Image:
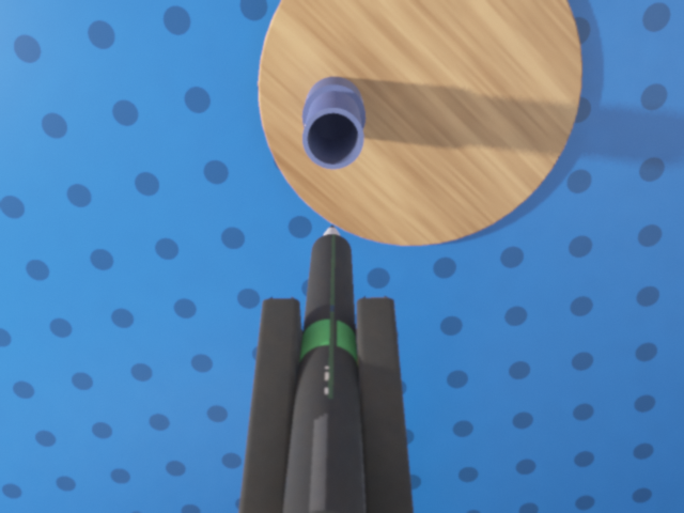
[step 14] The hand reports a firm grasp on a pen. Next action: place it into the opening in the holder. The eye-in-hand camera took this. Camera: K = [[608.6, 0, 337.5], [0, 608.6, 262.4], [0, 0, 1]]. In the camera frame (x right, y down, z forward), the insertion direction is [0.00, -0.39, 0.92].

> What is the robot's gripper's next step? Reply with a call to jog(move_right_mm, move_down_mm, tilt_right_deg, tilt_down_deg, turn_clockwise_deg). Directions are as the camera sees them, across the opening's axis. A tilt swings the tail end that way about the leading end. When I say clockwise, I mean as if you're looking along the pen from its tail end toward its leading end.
jog(-0.3, -6.5, 0, 0, 0)
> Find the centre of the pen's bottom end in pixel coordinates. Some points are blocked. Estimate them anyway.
(332, 226)
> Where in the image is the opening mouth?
(333, 139)
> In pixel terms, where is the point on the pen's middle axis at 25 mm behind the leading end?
(330, 276)
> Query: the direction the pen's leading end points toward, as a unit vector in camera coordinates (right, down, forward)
[0.00, -0.39, 0.92]
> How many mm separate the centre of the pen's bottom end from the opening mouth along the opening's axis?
Unclear when looking along the axis: roughly 43 to 62 mm. A side view would help.
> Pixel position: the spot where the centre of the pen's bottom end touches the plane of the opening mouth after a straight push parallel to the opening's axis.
(334, 161)
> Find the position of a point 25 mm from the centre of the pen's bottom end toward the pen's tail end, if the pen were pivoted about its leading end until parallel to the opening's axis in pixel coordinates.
(330, 276)
